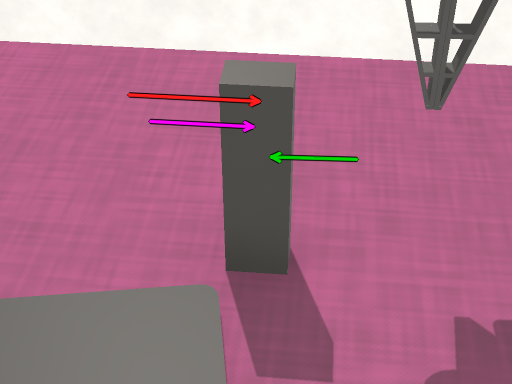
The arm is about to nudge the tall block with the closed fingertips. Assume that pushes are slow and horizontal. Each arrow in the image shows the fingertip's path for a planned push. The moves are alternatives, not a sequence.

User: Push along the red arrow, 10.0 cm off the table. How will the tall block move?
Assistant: It starts to tip over.

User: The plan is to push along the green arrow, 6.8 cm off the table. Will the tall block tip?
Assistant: Yes.
